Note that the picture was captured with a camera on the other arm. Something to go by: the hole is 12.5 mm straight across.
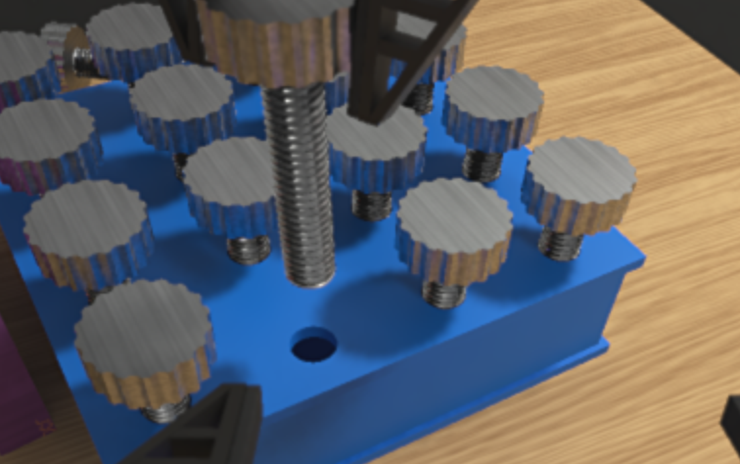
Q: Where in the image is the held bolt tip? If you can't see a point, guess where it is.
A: (310,272)
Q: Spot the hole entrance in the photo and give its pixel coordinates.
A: (313,344)
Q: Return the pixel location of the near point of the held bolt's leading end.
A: (311,290)
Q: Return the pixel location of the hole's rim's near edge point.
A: (314,362)
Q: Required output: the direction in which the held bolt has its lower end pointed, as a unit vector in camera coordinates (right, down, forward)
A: [0.01, 0.60, 0.80]
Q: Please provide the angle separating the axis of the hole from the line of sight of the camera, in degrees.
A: 41
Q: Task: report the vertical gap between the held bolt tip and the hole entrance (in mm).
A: 26.9
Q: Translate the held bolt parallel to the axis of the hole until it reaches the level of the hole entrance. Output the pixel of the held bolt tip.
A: (313,348)
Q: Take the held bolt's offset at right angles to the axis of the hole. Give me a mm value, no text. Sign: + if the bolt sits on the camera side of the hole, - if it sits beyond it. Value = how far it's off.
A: 1.6
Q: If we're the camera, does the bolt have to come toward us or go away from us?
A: away from us
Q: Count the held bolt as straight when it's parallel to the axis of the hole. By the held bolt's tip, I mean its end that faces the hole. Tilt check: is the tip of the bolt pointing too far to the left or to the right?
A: right
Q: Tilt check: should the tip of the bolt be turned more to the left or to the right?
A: left
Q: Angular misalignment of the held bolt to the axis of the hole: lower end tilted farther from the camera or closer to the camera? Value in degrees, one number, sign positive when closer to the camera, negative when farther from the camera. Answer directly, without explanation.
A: 0
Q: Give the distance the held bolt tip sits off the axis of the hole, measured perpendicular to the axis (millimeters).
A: 1.6
